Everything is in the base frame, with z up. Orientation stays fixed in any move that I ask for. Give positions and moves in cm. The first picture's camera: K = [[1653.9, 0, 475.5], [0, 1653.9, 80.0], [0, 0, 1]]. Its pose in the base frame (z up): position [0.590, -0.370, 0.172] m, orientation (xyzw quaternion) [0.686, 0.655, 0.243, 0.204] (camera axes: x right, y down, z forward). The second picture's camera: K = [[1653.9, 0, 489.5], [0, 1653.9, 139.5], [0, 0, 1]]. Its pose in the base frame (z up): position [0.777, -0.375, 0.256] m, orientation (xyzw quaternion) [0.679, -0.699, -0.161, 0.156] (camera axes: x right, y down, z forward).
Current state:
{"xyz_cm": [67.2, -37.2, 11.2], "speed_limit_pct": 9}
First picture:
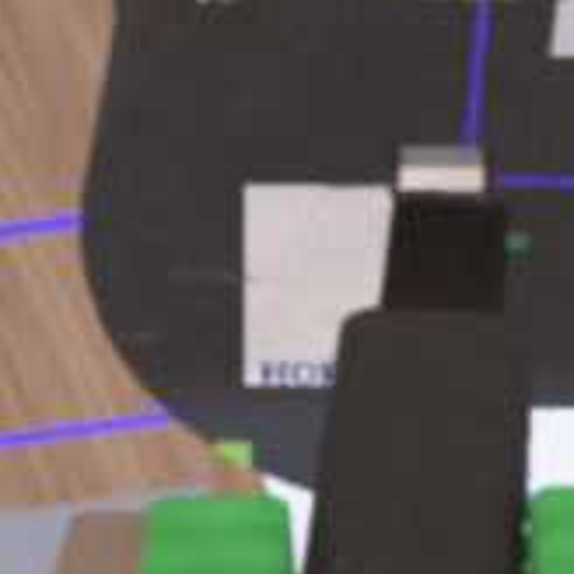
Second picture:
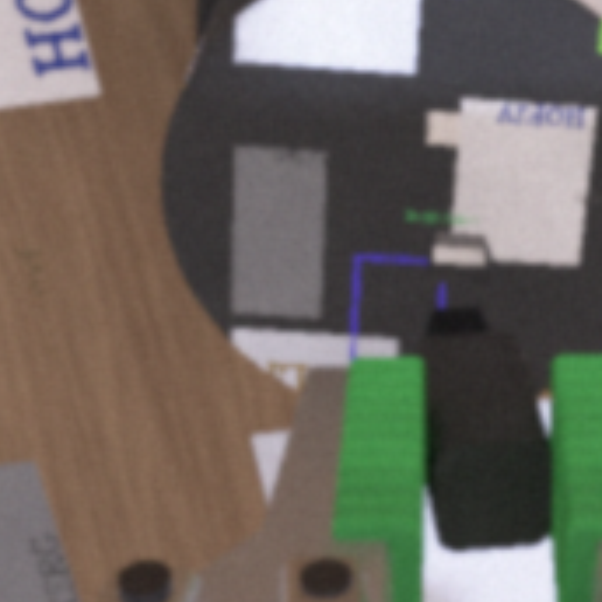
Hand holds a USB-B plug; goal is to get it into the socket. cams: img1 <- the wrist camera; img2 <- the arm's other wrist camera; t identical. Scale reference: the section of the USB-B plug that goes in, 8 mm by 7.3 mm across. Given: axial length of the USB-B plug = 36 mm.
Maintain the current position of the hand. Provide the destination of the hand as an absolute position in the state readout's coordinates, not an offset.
[67.2, -37.2, 11.2]
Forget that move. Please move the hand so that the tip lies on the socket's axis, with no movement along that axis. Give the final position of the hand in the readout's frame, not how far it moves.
[67.6, -37.2, 11.2]
